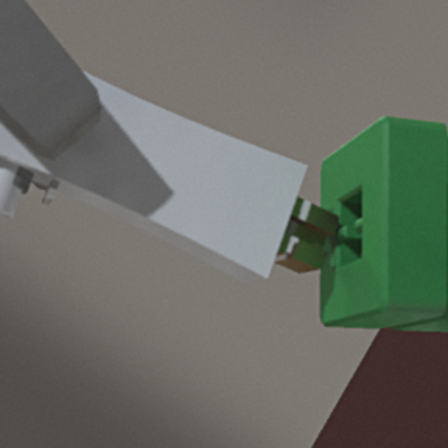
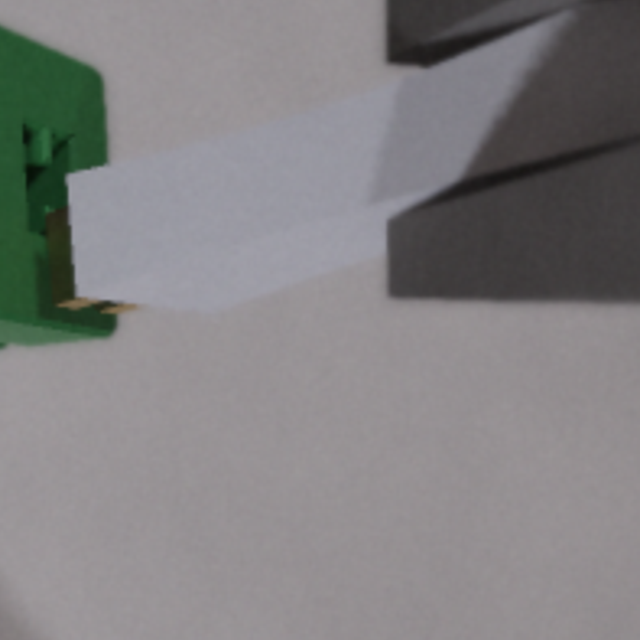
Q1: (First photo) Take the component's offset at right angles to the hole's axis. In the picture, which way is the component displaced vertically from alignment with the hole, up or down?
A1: Down
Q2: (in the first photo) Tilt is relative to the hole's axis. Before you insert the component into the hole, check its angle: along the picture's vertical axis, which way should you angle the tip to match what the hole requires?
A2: Up
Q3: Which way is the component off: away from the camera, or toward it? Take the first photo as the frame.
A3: away
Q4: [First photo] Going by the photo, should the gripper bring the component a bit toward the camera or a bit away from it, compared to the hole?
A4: A bit toward the camera, 4.6 mm.
